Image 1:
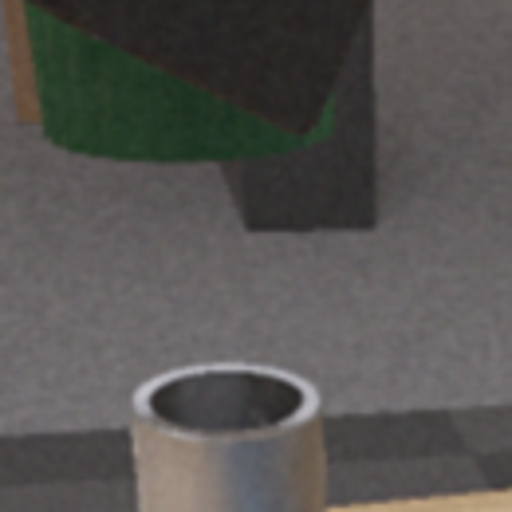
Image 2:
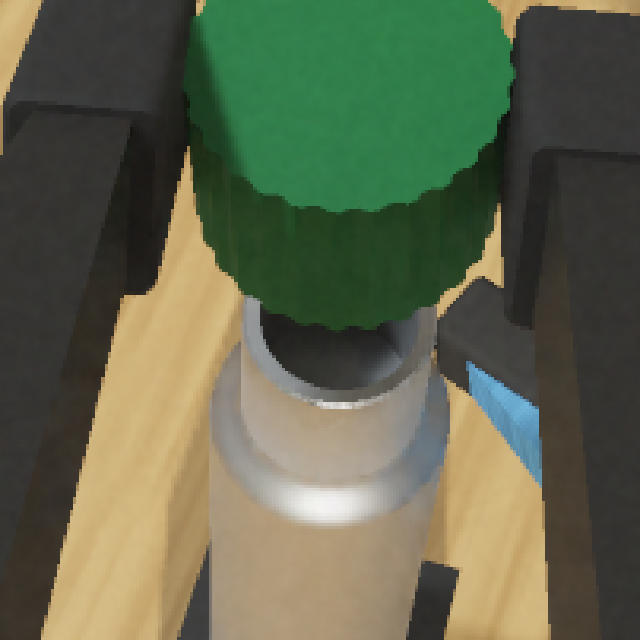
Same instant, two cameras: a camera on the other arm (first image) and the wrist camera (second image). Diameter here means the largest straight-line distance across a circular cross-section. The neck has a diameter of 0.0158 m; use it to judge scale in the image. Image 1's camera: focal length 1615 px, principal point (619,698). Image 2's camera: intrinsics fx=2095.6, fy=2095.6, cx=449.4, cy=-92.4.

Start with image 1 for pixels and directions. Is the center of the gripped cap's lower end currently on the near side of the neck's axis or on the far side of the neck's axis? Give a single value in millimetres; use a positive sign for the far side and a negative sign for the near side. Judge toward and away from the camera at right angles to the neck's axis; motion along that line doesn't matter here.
-0.2

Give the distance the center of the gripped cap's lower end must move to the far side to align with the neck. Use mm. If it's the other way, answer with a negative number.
0.2

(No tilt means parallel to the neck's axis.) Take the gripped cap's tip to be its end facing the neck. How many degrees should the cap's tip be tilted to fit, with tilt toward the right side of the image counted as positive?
-2°

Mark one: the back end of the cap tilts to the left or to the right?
left

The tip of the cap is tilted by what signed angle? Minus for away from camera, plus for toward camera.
+2°

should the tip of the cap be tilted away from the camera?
yes
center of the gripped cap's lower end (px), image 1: (191,127)
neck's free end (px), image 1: (227,399)
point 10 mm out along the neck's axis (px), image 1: (219,283)
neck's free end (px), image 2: (340,314)
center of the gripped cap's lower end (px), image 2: (347,190)
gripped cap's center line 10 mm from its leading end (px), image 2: (348,119)
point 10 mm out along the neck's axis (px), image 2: (346,255)
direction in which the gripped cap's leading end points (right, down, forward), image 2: [-0.04, 0.59, 0.81]
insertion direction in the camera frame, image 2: [-0.09, 0.60, 0.79]
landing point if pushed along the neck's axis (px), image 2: (334,328)
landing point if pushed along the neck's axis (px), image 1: (211,400)
